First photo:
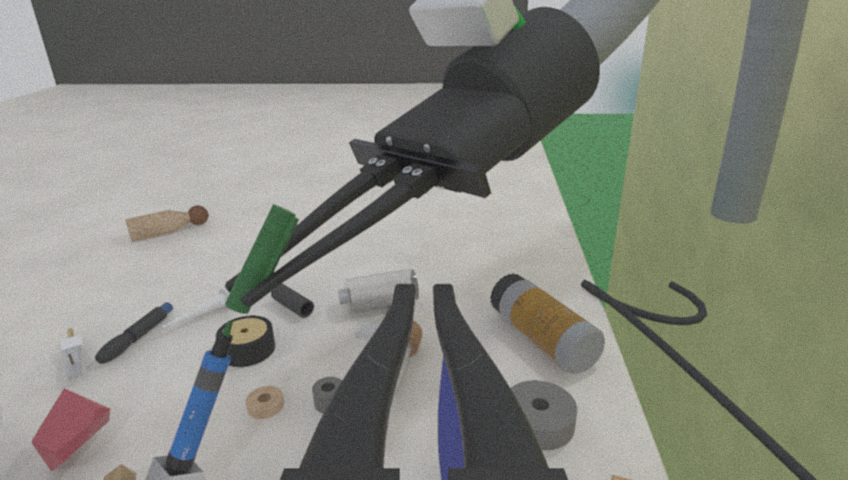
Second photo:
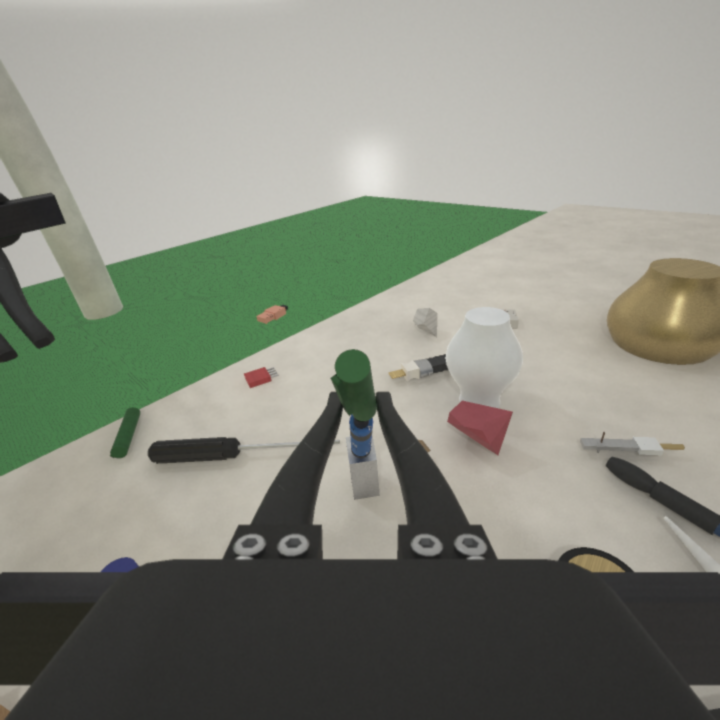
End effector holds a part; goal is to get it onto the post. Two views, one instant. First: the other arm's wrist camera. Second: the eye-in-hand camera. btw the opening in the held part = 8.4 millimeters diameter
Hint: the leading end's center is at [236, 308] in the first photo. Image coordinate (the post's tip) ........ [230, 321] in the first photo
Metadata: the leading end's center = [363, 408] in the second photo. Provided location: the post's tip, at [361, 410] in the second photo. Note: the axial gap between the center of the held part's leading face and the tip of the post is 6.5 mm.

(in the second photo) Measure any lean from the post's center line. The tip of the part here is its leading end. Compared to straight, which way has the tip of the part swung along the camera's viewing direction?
Away from the camera
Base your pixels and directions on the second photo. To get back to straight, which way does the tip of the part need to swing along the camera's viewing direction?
Toward the camera
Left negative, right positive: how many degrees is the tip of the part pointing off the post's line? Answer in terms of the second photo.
4°
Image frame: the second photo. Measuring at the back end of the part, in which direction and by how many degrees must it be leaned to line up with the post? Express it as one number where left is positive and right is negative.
-4°
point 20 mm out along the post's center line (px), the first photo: [244, 282]
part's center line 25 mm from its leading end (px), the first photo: [258, 262]
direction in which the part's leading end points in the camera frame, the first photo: [-0.44, 0.90, 0.03]
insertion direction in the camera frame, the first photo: [-0.35, 0.94, 0.02]
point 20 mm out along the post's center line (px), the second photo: [361, 395]
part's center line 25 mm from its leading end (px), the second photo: [359, 391]
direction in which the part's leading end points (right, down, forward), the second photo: [0.08, 0.38, 0.92]
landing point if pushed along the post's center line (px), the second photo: [363, 412]
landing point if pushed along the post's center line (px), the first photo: [232, 321]
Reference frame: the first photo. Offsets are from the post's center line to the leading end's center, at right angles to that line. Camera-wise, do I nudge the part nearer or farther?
nearer
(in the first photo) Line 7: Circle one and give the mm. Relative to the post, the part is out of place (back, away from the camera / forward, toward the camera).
Back, away from the camera, 1.5 mm
